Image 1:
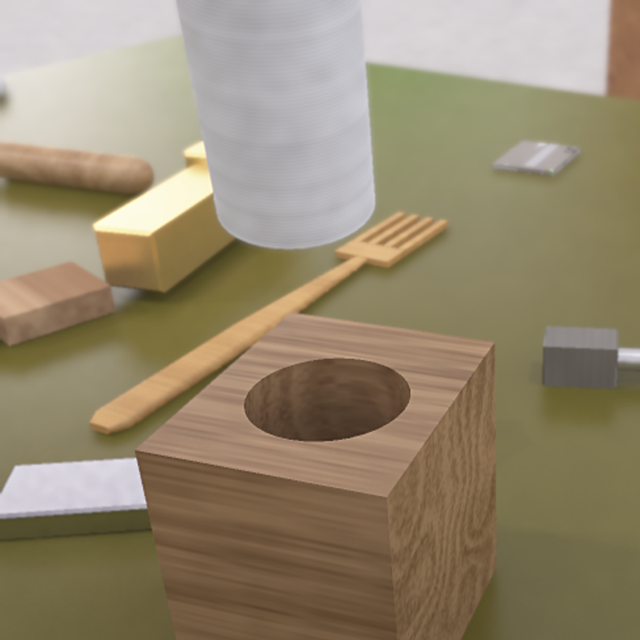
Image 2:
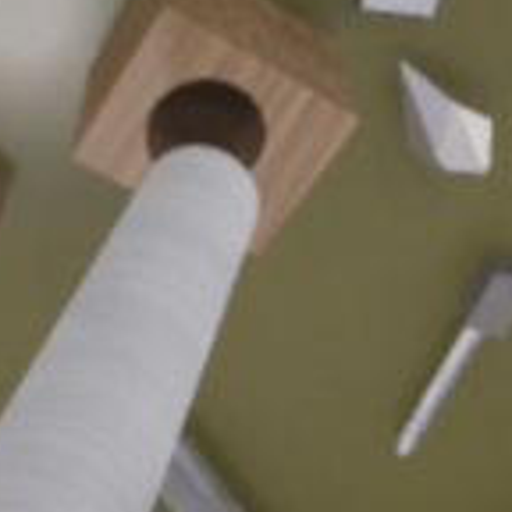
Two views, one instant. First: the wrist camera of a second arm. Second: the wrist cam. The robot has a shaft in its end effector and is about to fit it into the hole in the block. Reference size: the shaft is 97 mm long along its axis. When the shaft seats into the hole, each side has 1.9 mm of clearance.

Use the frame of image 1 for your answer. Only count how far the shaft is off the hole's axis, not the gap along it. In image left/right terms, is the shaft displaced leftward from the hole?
Yes

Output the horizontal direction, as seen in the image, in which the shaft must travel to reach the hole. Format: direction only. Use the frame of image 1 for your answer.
right

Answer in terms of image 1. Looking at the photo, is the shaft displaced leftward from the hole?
Yes

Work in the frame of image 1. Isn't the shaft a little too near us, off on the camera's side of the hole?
Yes

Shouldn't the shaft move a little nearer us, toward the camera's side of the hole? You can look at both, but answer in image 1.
No

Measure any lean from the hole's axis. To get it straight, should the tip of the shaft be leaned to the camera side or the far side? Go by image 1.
Lean it 13° to the camera side.
